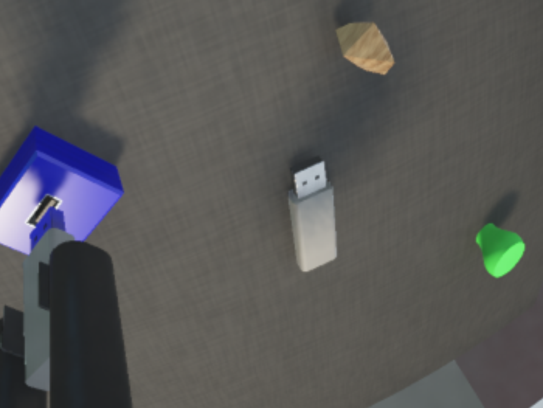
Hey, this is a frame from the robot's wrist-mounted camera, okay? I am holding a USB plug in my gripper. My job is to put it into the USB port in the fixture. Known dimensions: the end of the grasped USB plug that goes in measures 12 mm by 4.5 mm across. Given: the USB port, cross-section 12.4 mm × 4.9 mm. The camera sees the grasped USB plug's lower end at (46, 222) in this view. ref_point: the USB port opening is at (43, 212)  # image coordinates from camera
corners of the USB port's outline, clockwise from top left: (46, 194), (60, 201), (39, 228), (25, 222)
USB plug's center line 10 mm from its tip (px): (48, 245)
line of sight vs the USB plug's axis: 39°
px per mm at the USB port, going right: 3.3
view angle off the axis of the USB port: 39°
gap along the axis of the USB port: 7.6 mm
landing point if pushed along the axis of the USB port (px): (45, 206)
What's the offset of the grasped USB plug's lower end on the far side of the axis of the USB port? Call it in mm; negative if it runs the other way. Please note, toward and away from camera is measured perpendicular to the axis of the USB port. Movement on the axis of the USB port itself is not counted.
-2.0
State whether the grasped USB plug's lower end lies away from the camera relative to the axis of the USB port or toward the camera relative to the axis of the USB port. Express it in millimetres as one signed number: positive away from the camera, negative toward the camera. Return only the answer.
-2.0
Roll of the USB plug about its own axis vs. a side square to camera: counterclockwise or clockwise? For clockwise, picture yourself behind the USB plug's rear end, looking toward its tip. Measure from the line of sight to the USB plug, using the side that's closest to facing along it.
clockwise
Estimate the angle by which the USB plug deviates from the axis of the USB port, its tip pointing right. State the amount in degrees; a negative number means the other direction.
0
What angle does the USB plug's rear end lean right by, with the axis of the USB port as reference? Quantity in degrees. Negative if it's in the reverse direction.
0
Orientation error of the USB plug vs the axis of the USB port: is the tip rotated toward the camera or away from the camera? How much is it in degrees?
0°
